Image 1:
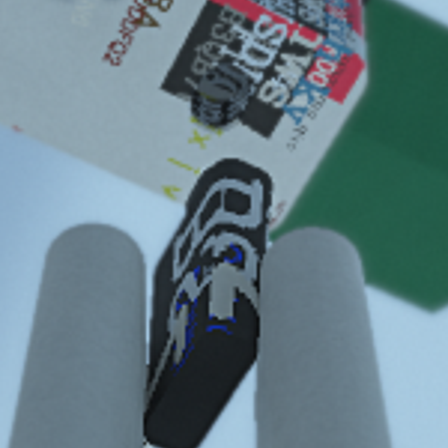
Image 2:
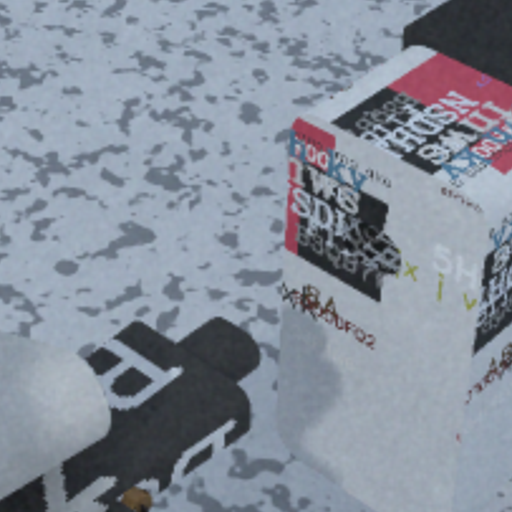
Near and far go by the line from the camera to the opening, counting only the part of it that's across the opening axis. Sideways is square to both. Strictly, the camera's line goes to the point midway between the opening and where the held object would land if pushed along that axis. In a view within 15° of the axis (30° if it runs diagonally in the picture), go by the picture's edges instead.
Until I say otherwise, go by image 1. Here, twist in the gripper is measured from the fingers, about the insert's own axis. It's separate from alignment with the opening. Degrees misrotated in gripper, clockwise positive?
+25.1°
